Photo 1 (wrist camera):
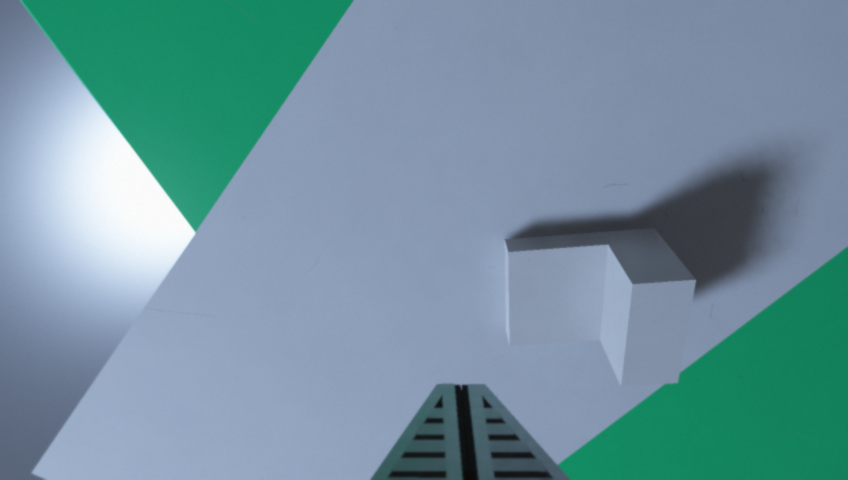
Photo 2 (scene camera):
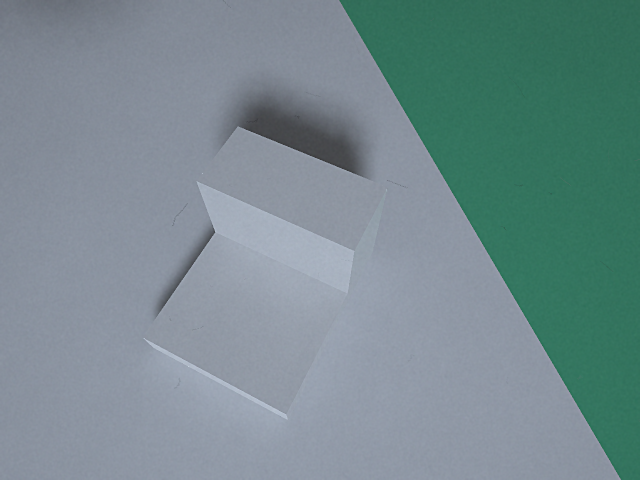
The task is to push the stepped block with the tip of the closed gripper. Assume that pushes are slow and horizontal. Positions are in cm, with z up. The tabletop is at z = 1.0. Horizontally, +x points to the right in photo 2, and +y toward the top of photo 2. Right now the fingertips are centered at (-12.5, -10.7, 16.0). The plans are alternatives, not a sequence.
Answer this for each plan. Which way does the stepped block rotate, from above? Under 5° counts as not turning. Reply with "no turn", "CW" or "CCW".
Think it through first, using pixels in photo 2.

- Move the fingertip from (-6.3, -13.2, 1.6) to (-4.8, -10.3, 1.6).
Center of mass: (279, 253)
Path: (177, 446) to (228, 360)
Looking along the push, its line passes 0.1 cm right of the center of mass.
That leaves almost no lever to turn it.
Answer: no turn

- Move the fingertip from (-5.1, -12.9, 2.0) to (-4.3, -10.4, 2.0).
Center of mass: (279, 253)
Path: (213, 434) to (243, 359)
The line of the push goes through the center of mass.
That leaves almost no lever to turn it.
Answer: no turn
